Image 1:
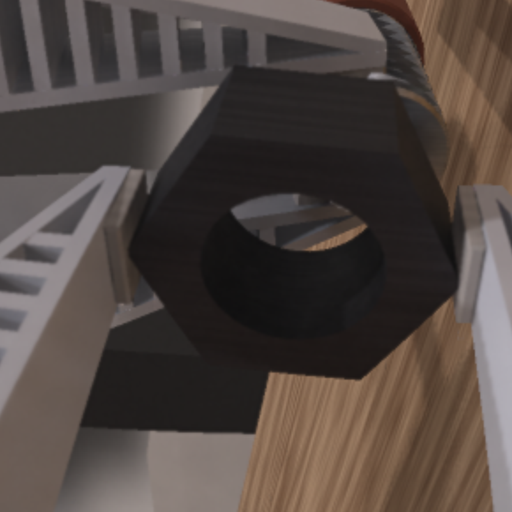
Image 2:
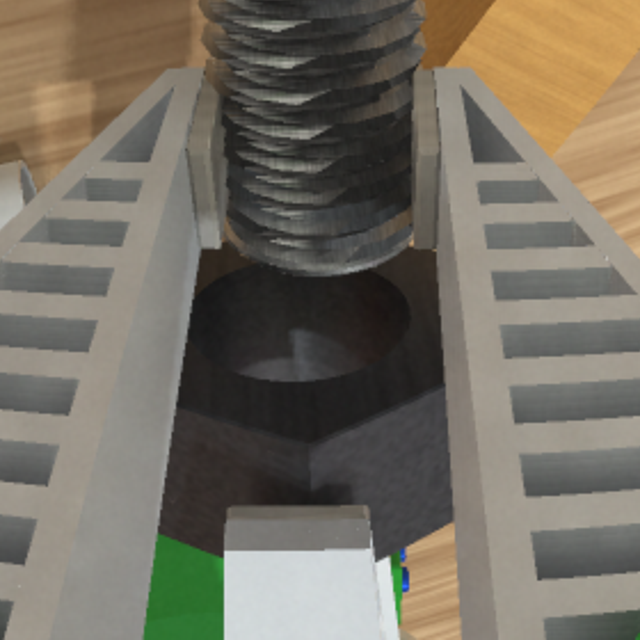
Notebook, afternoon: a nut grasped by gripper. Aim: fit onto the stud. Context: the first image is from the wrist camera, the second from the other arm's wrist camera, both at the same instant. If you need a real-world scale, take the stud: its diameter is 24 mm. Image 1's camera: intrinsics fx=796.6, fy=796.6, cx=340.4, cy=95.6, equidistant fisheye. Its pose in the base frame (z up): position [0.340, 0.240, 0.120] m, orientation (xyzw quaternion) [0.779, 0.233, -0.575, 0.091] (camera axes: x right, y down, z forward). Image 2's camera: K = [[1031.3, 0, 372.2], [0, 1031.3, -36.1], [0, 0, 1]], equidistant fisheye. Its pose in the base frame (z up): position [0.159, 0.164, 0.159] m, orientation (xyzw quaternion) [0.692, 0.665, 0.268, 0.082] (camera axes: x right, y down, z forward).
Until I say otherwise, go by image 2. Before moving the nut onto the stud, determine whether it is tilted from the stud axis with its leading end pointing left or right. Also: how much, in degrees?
1° right
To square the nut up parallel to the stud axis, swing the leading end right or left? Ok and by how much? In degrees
1° left
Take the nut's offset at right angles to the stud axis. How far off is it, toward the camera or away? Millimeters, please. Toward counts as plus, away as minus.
+11.7 mm
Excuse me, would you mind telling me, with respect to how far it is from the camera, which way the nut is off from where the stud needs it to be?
Too near the camera
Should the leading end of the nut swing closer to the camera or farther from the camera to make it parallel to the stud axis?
Closer
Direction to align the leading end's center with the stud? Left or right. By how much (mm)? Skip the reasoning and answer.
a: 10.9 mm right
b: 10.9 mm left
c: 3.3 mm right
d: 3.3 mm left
c
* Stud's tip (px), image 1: (378, 156)
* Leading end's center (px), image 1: (302, 187)
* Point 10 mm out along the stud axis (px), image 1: (385, 191)
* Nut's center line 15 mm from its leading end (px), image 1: (295, 247)
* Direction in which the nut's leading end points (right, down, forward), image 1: [0.02, -0.44, 0.90]
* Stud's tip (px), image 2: (322, 220)
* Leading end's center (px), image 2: (297, 314)
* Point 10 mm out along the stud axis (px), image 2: (325, 289)
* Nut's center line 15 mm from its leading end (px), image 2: (303, 420)
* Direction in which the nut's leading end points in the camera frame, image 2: [-0.01, -0.97, -0.24]
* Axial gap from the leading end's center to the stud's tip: 4.4 mm
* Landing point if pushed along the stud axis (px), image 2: (295, 282)
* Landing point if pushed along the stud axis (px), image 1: (301, 171)
